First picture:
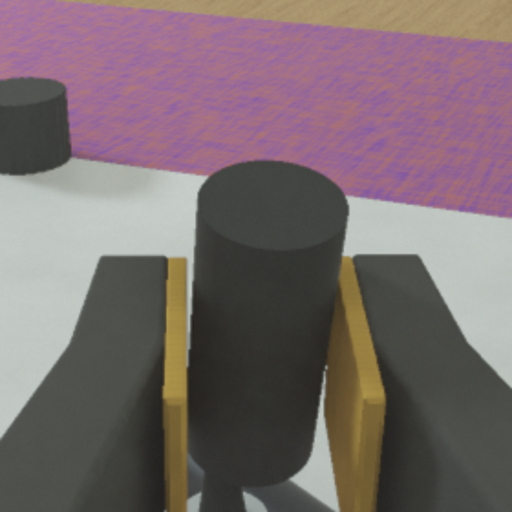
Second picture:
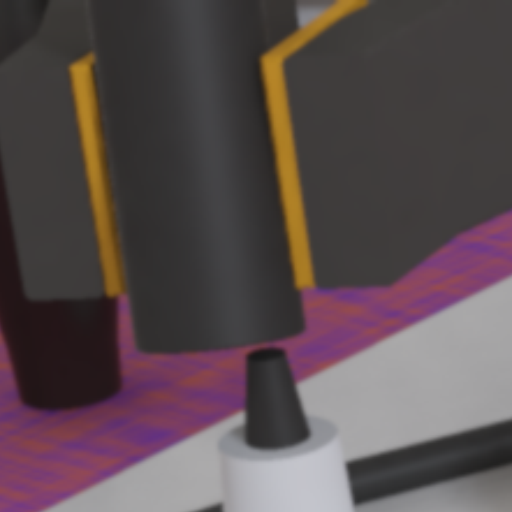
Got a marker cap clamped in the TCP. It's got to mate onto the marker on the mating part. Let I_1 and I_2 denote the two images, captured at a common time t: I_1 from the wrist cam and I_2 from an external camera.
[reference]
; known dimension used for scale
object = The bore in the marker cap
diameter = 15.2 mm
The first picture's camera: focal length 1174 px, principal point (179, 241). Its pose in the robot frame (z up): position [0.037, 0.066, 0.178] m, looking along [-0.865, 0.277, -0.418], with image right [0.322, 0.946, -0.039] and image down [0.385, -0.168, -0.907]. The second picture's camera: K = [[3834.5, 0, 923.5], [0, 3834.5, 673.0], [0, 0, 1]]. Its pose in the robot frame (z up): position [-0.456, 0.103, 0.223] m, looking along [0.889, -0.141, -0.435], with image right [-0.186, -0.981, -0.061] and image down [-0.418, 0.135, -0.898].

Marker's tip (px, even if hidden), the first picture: (221, 460)
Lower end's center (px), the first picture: (248, 438)
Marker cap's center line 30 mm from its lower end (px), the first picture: (266, 263)
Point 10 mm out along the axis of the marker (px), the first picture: (219, 396)
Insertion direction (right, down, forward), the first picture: [0.04, 0.91, 0.42]
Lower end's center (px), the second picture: (221, 341)
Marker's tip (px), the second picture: (265, 354)
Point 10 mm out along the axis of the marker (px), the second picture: (252, 260)
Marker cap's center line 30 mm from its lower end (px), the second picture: (180, 41)
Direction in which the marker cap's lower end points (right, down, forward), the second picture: [0.10, 0.97, 0.21]
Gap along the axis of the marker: 0.2 cm
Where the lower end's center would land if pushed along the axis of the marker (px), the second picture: (224, 360)
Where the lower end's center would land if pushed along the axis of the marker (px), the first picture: (248, 451)
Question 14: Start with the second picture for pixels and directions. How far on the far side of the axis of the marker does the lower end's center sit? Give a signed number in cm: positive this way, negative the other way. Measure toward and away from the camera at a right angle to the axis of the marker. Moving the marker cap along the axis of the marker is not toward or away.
0.0
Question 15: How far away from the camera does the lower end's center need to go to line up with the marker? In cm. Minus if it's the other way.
0.0
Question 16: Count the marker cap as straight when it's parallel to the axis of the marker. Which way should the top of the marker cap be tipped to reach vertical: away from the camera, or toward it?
toward
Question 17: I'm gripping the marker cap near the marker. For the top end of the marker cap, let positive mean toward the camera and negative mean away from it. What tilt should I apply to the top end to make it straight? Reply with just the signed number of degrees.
14
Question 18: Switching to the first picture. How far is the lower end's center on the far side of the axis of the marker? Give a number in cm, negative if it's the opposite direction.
+0.2
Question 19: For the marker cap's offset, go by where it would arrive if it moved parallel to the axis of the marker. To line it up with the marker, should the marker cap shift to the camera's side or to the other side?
the camera's side
